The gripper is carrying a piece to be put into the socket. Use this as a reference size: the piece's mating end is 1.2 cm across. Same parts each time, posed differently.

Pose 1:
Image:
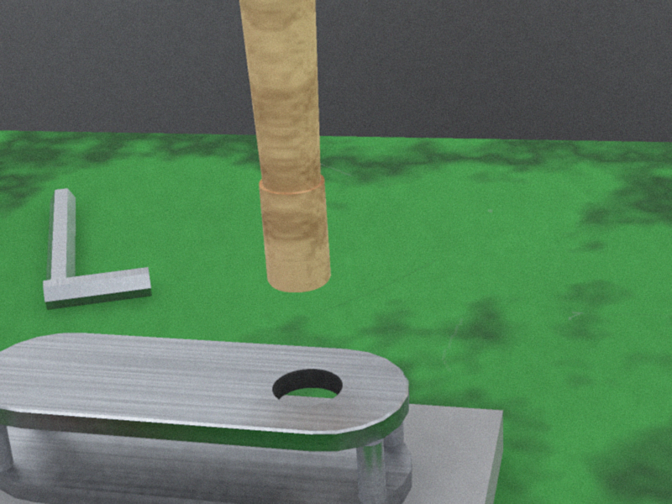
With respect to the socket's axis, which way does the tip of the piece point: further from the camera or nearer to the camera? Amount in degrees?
0 deg
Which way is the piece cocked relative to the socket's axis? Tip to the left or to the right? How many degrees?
0 deg
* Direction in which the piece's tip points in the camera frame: [0.06, 0.90, 0.42]
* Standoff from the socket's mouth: 1.6 cm

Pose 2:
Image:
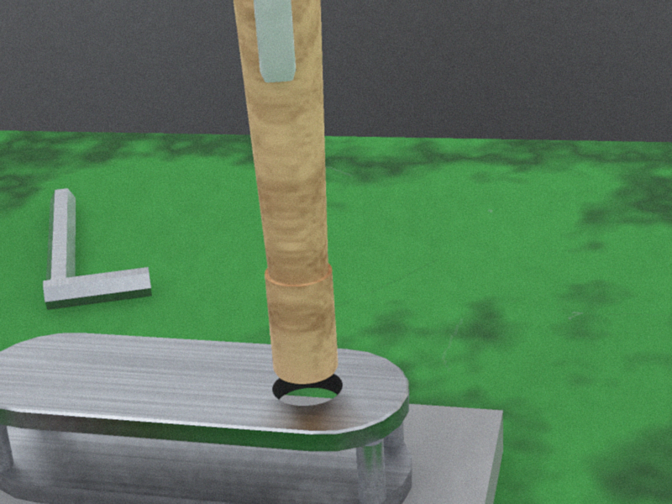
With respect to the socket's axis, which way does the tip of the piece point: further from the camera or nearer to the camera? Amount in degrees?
0 deg
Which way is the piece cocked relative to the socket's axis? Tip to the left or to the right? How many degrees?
0 deg
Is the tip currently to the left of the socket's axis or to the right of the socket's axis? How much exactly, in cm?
0.0 cm
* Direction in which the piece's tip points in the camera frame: [0.06, 0.90, 0.42]
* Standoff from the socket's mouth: 0.4 cm

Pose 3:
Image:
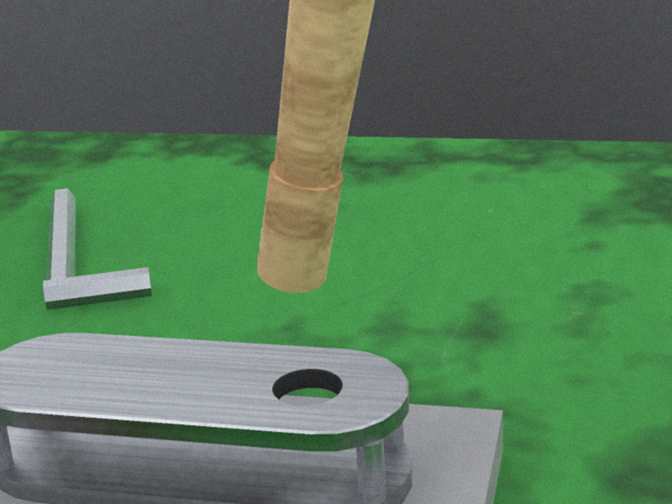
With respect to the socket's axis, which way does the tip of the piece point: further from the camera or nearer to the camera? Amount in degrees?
Further, 7 deg
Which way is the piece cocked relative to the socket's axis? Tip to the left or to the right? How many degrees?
Left, 11 deg
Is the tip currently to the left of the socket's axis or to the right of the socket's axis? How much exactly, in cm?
Left, 0.1 cm
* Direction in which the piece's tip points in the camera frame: [-0.14, 0.85, 0.51]
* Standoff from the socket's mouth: 2.7 cm

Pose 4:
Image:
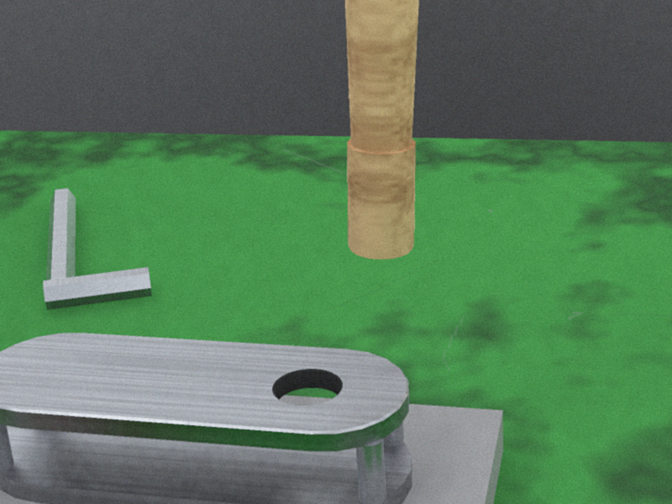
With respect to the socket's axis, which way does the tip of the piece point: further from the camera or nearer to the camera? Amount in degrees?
Nearer, 2 deg
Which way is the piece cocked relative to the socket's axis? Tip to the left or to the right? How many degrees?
Left, 3 deg
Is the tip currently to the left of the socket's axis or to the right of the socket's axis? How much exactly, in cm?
Right, 1.5 cm
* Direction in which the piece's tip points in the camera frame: [0.01, 0.92, 0.39]
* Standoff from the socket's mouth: 2.5 cm

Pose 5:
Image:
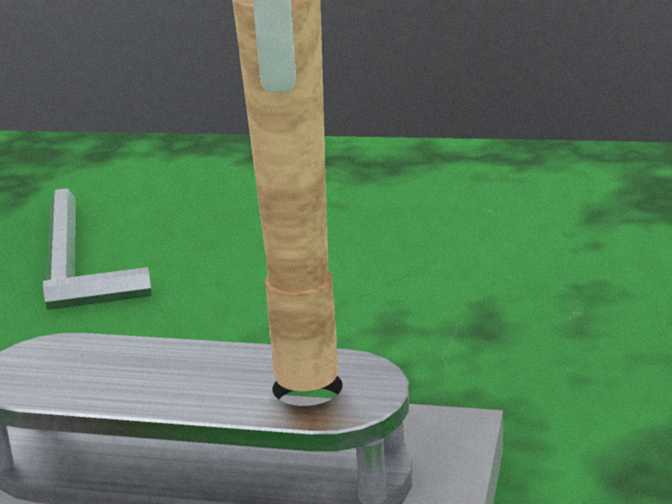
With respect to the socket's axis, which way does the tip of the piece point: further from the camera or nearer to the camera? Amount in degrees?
0 deg
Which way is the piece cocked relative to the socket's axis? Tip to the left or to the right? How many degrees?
0 deg
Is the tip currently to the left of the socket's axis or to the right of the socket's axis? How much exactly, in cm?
0.0 cm
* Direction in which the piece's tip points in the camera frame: [0.06, 0.90, 0.42]
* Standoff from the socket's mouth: 0.3 cm

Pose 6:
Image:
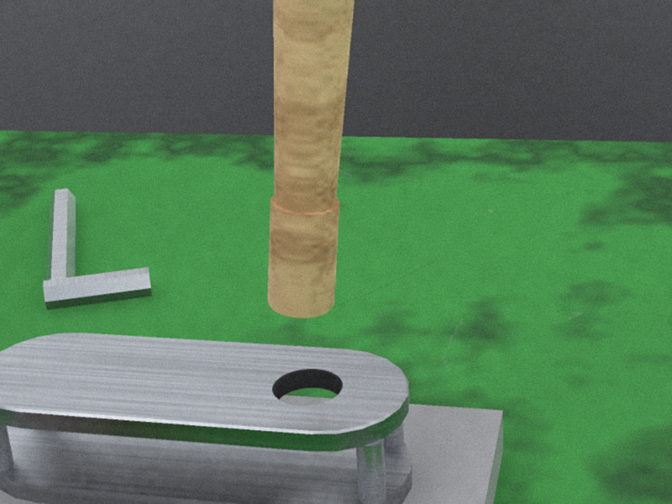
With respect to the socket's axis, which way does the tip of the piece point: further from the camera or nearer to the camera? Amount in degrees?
0 deg
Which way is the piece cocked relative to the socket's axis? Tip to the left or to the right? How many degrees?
Left, 6 deg
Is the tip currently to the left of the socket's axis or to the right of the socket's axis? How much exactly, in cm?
0.0 cm
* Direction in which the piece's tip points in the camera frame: [-0.05, 0.91, 0.41]
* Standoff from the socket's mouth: 1.8 cm

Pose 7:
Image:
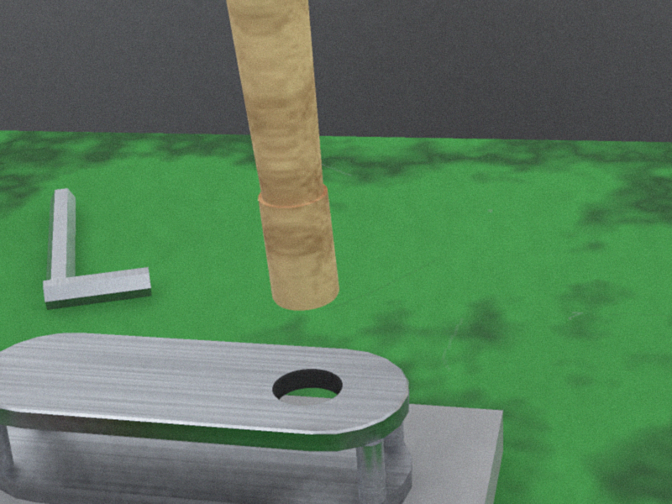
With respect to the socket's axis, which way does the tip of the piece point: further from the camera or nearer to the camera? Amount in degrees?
Further, 1 deg
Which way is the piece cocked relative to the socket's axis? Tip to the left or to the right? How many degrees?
Right, 3 deg
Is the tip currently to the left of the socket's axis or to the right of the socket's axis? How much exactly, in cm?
Right, 0.1 cm
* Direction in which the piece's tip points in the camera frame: [0.11, 0.89, 0.43]
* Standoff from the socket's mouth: 2.0 cm

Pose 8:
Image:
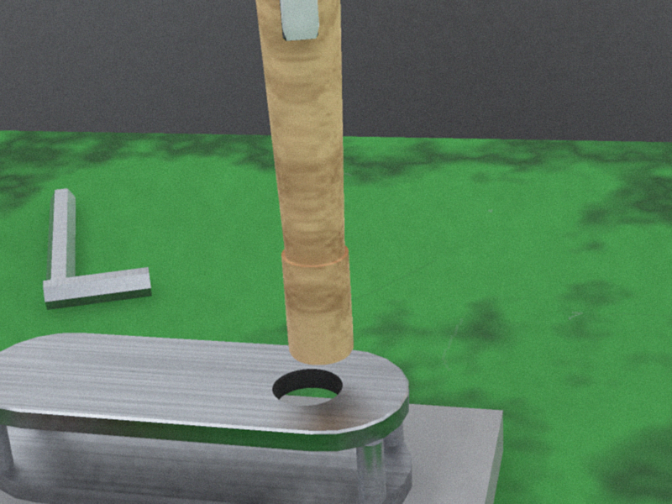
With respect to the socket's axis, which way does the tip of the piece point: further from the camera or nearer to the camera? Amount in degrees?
0 deg
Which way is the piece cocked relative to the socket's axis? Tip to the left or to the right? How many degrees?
0 deg
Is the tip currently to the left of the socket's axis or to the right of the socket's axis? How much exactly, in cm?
Right, 0.3 cm
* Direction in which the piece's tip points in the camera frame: [0.05, 0.91, 0.42]
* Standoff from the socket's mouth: 0.7 cm
